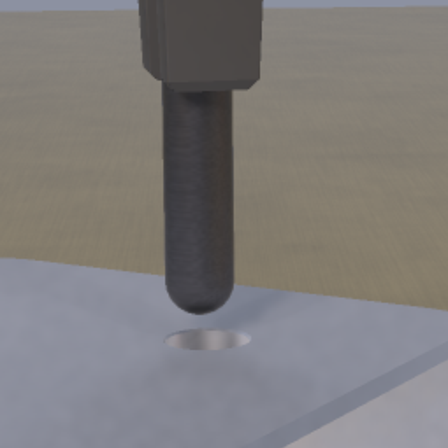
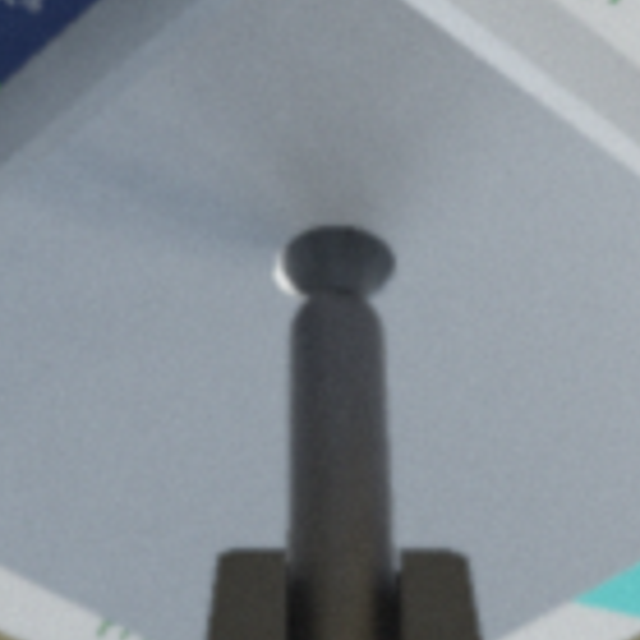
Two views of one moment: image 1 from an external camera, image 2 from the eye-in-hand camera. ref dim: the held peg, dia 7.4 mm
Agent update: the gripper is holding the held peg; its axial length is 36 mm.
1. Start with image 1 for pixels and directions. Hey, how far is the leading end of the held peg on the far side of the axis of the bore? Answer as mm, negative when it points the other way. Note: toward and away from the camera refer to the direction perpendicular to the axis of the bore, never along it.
-0.1
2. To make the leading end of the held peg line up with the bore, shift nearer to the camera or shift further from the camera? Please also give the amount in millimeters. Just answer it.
0.1 mm further
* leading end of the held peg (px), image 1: [200, 313]
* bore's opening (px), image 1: [207, 338]
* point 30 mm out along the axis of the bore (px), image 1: [203, 60]
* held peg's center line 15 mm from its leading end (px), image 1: [198, 175]
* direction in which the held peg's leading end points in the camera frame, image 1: [0.01, 0.99, 0.16]
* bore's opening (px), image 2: [336, 266]
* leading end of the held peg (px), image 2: [336, 300]
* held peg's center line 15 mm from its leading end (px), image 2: [339, 461]
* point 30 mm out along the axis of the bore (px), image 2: [341, 608]
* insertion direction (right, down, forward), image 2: [0.00, -0.61, 0.79]
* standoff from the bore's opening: 2.9 mm
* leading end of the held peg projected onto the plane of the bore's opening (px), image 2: [335, 273]
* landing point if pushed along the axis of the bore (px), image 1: [200, 339]
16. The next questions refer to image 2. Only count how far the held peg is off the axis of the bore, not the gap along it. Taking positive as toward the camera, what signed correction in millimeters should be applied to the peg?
+0.7 mm
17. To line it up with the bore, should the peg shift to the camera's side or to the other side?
the camera's side
